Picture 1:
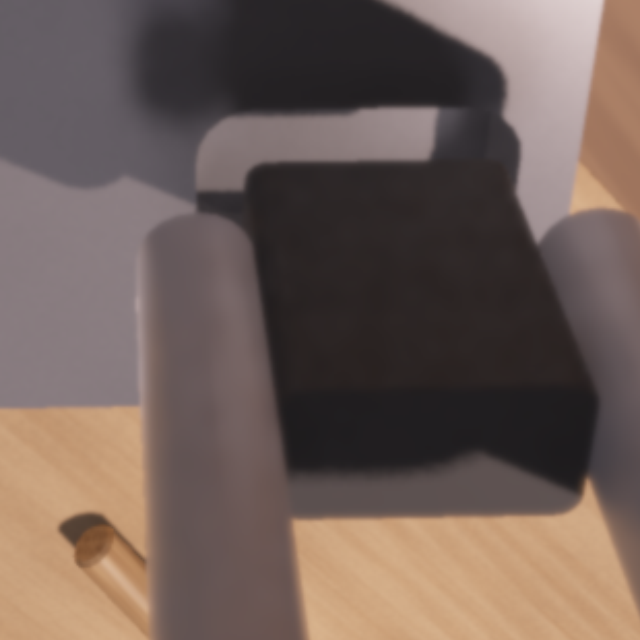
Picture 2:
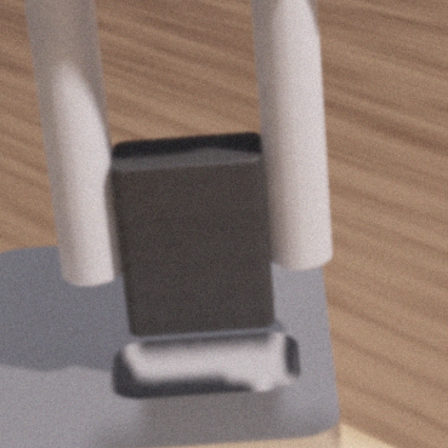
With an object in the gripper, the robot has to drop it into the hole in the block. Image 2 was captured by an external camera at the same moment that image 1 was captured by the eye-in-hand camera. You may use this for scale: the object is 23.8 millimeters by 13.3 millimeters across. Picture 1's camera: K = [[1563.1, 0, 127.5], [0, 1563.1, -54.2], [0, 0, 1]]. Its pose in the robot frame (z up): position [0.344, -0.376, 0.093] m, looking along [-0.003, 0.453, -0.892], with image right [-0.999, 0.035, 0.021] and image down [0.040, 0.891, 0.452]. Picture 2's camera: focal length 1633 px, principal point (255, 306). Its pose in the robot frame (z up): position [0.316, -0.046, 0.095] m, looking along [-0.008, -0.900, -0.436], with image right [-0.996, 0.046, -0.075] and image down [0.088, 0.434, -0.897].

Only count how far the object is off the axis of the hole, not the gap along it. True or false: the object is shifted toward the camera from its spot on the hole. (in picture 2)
False

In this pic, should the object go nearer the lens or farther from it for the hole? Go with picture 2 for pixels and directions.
Nearer
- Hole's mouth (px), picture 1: (356, 198)
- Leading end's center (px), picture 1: (372, 218)
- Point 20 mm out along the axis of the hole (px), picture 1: (391, 338)
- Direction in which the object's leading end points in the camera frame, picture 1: [-0.02, -0.45, 0.89]
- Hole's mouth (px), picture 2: (205, 364)
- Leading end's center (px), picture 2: (202, 315)
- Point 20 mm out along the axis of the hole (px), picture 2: (194, 254)
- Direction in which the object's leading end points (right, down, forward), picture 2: [0.07, 0.90, 0.44]
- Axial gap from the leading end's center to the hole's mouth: 7.5 mm
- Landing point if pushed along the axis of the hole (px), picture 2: (206, 355)
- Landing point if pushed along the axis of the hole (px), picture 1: (359, 170)
